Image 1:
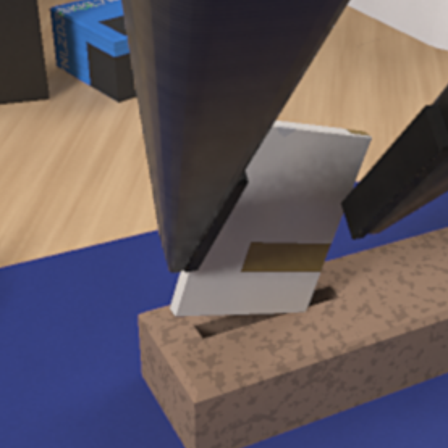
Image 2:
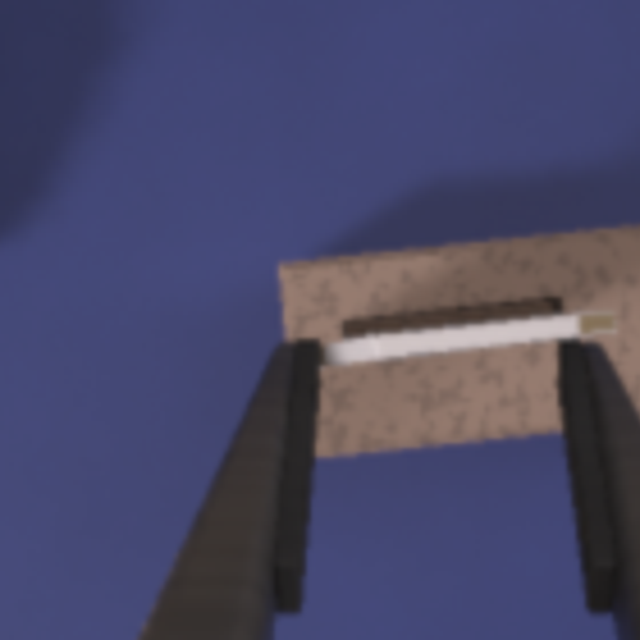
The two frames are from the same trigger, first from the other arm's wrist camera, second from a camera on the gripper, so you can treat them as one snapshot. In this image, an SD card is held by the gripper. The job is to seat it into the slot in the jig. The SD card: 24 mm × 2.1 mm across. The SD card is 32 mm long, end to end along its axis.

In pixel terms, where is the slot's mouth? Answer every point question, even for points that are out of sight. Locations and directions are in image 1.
(269, 310)
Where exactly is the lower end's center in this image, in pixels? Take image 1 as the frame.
(240, 311)
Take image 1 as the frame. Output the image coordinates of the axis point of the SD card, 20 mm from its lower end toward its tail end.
(278, 200)
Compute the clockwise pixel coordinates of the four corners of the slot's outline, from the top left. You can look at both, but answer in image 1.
(193, 324), (329, 284), (340, 296), (203, 337)
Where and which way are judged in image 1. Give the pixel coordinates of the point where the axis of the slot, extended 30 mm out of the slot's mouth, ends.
(276, 149)
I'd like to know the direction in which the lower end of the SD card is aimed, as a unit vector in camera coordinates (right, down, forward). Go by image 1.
[-0.31, 0.83, 0.46]
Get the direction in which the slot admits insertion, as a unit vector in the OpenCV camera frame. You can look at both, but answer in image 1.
[-0.06, 0.79, 0.61]
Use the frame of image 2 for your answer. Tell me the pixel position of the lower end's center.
(399, 349)
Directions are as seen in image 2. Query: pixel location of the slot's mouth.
(453, 323)
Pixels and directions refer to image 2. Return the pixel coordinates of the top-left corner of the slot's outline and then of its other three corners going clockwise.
(342, 319), (561, 296), (565, 327), (345, 350)
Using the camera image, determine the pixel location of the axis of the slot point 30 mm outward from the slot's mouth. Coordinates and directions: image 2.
(462, 314)
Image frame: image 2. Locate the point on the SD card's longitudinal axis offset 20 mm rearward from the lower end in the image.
(456, 340)
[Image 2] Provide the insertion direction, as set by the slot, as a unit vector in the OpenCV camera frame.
[0.00, 0.09, 1.00]
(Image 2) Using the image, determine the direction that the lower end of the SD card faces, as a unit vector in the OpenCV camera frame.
[-0.29, 0.12, 0.95]
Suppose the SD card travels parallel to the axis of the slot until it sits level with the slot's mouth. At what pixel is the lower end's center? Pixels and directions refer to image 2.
(399, 349)
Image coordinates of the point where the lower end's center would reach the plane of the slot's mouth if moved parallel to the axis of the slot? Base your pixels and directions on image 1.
(240, 328)
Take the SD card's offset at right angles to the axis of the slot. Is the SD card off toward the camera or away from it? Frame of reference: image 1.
toward
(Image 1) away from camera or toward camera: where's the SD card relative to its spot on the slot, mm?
toward camera, 5.1 mm
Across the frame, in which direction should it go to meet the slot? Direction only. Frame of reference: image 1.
right
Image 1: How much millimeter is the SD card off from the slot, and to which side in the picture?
4.6 mm to the left
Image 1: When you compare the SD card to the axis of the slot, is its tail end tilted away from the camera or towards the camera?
Away
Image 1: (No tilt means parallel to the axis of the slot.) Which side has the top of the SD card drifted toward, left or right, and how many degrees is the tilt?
Right, 15°
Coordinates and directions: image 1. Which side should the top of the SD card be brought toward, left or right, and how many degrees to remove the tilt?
Left, 15°
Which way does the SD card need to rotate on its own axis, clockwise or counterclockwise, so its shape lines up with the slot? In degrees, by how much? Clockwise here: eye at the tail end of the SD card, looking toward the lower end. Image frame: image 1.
0°
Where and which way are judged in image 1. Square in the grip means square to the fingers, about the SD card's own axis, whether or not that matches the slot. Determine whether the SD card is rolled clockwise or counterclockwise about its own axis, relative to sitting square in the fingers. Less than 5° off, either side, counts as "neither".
Counterclockwise
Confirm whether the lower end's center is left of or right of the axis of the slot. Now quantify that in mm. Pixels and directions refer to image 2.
6.2 mm left
